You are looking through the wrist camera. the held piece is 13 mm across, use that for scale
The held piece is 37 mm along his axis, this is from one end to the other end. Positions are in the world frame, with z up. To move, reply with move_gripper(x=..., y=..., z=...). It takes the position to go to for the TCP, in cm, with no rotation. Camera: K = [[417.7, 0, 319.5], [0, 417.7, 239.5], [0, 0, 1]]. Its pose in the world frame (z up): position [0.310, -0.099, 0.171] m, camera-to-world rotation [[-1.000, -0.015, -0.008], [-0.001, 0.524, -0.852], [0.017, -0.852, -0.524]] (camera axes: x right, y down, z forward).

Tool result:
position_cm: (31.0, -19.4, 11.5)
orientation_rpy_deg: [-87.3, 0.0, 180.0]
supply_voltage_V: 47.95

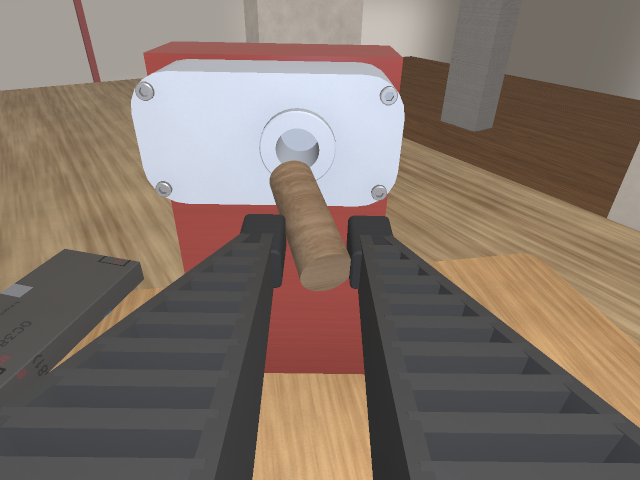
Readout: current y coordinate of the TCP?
-19.4
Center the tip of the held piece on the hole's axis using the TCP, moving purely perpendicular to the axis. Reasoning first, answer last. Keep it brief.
Now at (31.0, -19.4, 11.5)
Move by (-0.2, 0.0, 0.6)
x: 31.0 - 0.2 = 30.8
y: -19.4 + 0.0 = -19.4
z: 11.5 + 0.6 = 12.1
Answer: move_gripper(x=30.8, y=-19.4, z=12.1)
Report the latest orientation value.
[-87.3, 0.0, 180.0]
